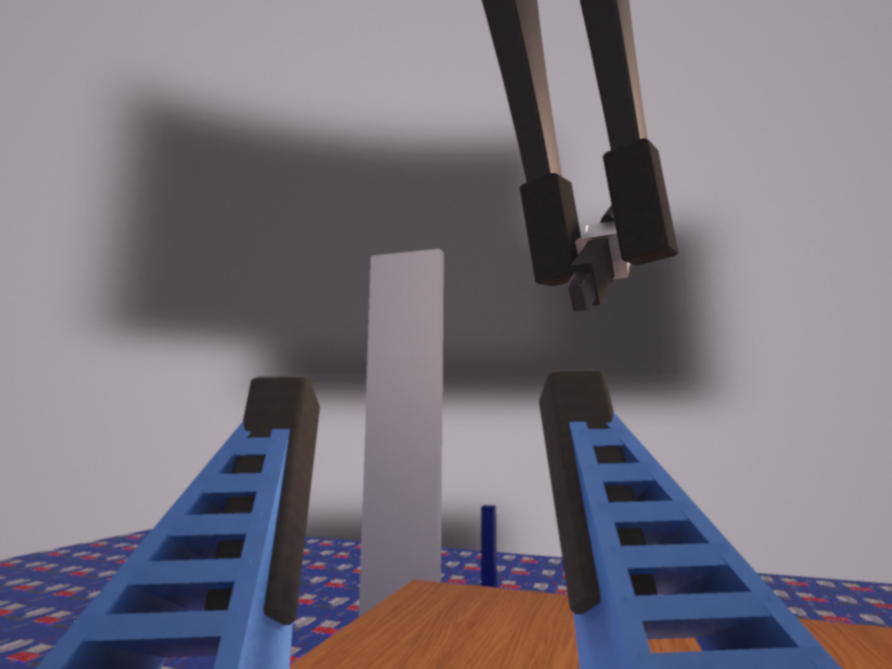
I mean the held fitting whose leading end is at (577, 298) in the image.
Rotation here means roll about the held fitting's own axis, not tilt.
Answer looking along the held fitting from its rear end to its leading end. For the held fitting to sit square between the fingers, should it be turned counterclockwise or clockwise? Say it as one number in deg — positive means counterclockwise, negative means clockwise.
-8
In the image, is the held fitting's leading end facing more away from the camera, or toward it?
Toward
